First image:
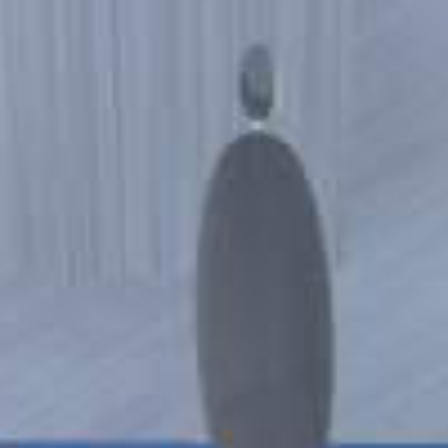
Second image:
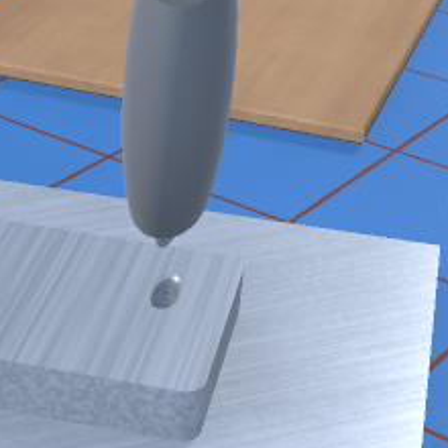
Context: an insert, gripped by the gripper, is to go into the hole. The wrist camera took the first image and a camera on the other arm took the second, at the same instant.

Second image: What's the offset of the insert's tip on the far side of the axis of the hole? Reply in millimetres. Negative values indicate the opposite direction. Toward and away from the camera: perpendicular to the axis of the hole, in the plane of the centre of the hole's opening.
-3
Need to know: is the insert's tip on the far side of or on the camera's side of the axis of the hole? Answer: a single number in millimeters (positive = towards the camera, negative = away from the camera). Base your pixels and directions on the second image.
3
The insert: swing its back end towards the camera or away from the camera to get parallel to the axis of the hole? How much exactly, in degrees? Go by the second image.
13° away
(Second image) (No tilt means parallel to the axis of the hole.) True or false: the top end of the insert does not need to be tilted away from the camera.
False
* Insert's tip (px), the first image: (257,160)
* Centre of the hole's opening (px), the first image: (259,86)
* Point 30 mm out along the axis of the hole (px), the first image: (254,236)
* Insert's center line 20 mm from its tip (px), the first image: (263,307)
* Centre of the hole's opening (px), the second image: (165,291)
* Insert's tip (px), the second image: (166,229)
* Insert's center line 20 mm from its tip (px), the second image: (177,97)
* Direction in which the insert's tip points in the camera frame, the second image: [-0.01, 0.68, 0.73]
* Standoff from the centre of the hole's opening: 10 mm
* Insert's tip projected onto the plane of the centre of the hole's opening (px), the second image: (160,301)
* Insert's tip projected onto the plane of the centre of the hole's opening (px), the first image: (258,111)
